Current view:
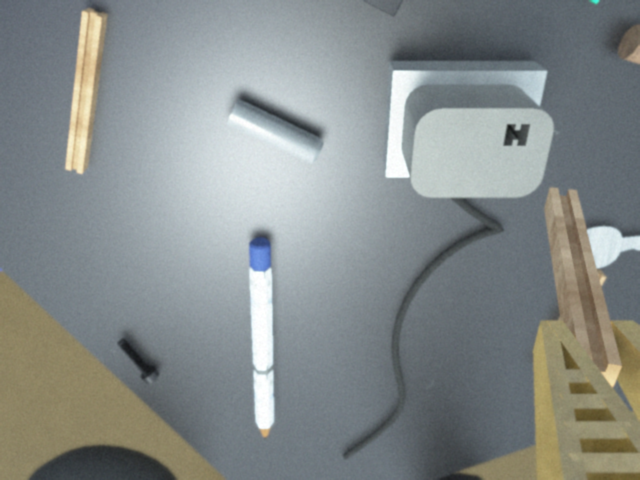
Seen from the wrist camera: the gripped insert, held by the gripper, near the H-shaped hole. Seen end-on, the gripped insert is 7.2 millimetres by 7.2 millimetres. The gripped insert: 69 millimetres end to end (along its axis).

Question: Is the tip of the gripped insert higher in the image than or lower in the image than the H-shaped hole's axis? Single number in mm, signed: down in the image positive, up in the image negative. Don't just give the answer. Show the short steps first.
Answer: Tip at (560, 199), H-shaped hole at (516, 135)
Gap along the axis ≈ 45.9 mm
Pushed straight in, it lands at (513, 140)
Its miss has a component of 5.6 px down in the image
Scale that way ≈ 2.7 px/mm
Offset = 5.6 / 2.7 = 2.1 mm
So: 2.1

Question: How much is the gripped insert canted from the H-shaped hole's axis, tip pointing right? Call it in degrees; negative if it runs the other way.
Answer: 14

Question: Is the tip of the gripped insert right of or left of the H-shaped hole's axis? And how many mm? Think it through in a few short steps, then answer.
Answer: Tip at (560, 199), H-shaped hole at (516, 135)
Gap along the axis ≈ 45.9 mm
Pushed straight in, it lands at (513, 140)
Its miss has a component of 2.4 px left
Scale that way ≈ 2.8 px/mm
Offset = 2.4 / 2.8 = 0.9 mm
So: 0.9 mm left

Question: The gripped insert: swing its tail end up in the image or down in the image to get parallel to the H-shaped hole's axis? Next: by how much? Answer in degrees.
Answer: 2° up

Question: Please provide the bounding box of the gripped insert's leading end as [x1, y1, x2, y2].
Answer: [544, 187, 576, 211]

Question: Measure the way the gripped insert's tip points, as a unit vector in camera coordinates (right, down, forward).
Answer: [0.25, -0.54, 0.80]
